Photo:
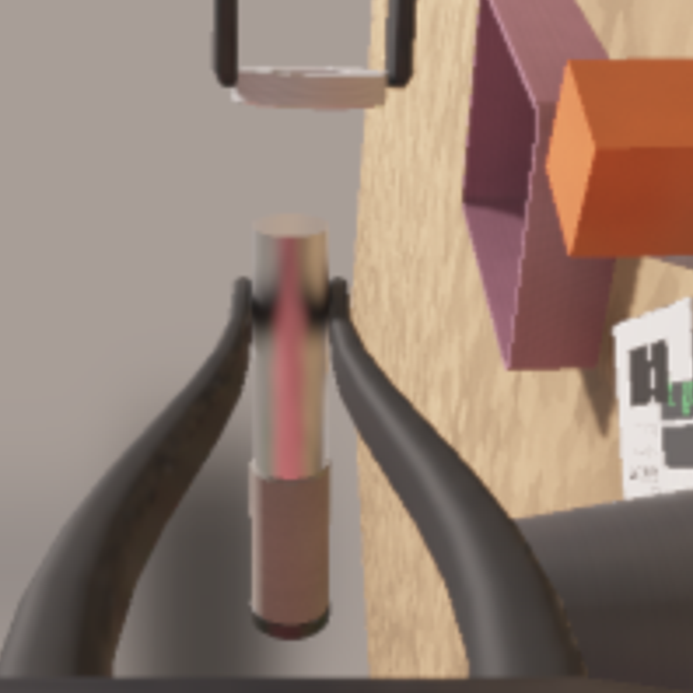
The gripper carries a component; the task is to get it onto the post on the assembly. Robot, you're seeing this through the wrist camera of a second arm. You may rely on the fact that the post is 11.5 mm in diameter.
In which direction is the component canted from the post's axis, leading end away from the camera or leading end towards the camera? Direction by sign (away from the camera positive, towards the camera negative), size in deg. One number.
-6
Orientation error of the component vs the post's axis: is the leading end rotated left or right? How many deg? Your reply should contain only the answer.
1° left
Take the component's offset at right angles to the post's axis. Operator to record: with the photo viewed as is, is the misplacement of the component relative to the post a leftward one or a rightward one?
Rightward
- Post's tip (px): (290, 225)
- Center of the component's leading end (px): (309, 102)
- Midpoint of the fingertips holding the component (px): (312, 86)
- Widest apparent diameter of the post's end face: 78 px
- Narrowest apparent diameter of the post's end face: 23 px
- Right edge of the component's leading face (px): (385, 104)
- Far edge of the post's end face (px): (290, 213)
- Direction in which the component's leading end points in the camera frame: [-0.02, 0.98, 0.21]
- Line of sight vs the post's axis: 73°
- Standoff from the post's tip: 17.8 mm
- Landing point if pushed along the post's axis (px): (308, 221)
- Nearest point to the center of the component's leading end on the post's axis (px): (290, 104)
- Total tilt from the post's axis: 7°
